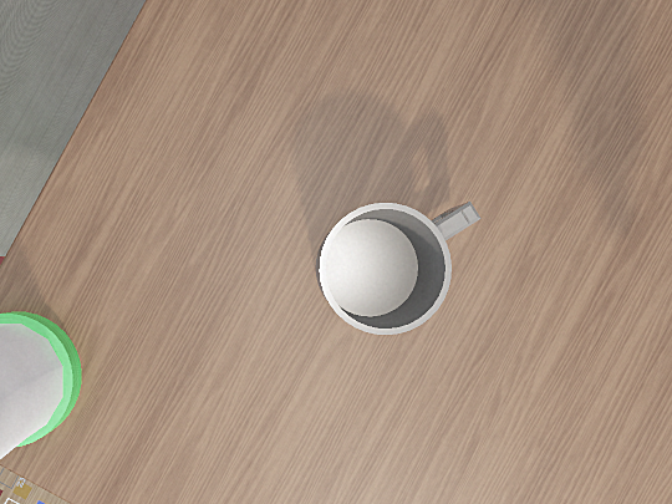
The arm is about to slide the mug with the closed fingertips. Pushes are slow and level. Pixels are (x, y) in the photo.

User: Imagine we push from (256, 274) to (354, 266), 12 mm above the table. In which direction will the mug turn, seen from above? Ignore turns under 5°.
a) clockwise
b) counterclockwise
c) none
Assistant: c
